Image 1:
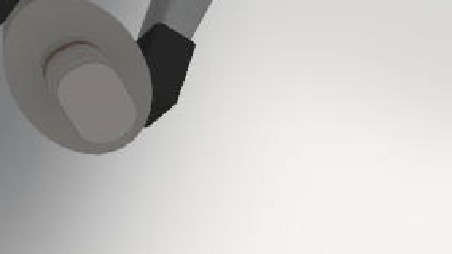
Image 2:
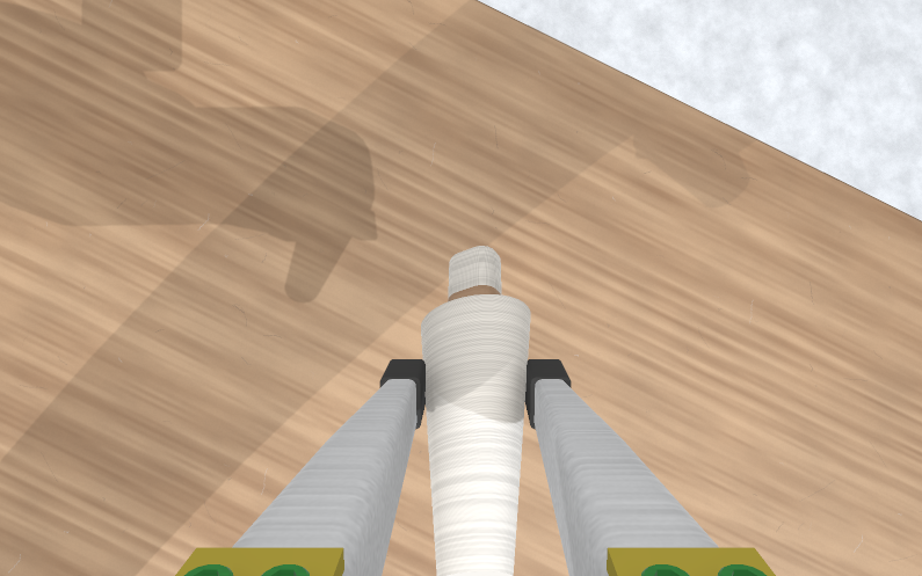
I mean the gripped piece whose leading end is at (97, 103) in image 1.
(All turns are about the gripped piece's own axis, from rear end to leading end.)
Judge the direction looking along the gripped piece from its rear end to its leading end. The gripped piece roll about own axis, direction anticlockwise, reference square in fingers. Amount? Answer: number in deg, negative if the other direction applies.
+29
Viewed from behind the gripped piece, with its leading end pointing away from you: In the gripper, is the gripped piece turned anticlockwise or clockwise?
Anticlockwise
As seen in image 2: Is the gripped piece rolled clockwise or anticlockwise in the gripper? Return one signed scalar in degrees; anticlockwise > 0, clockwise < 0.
+29
